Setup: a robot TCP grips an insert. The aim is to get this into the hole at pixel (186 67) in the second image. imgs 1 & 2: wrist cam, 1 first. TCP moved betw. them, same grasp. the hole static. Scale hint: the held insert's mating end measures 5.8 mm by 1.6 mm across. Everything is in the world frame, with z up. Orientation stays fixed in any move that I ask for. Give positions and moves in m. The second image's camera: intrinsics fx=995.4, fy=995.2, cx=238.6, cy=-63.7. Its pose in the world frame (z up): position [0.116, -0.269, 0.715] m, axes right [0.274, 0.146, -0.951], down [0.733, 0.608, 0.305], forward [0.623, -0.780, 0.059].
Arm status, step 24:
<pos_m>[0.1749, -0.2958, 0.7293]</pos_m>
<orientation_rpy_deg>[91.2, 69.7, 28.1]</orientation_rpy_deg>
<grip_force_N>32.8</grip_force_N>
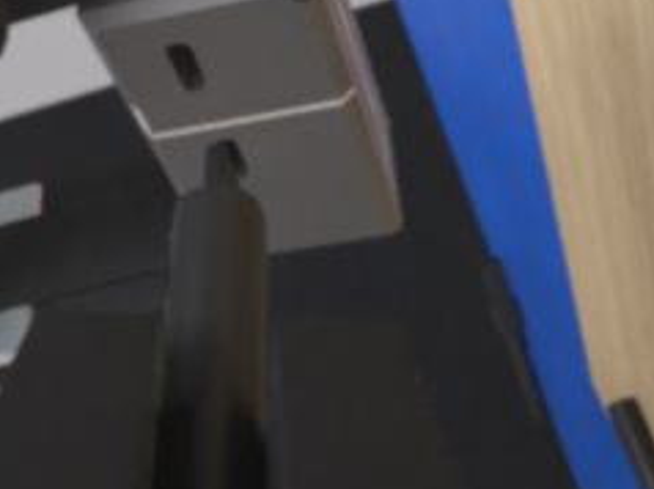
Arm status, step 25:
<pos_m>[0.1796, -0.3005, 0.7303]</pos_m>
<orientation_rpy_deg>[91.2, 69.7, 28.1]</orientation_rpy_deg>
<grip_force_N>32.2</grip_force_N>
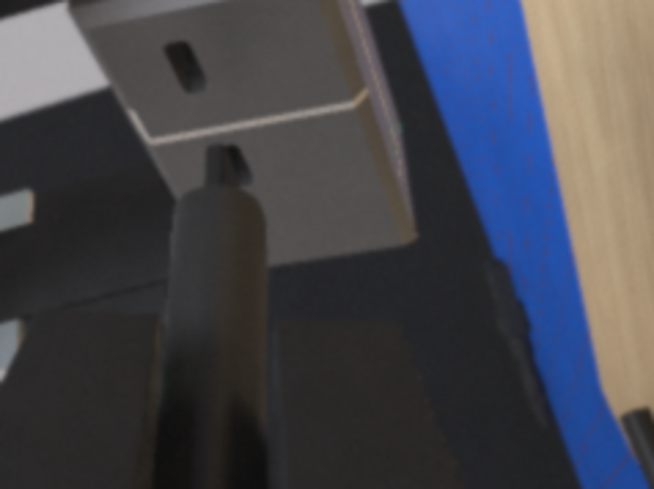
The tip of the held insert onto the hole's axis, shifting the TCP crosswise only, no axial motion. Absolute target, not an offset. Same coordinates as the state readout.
[0.1739, -0.3008, 0.7319]
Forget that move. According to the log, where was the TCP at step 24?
[0.1749, -0.2958, 0.7293]
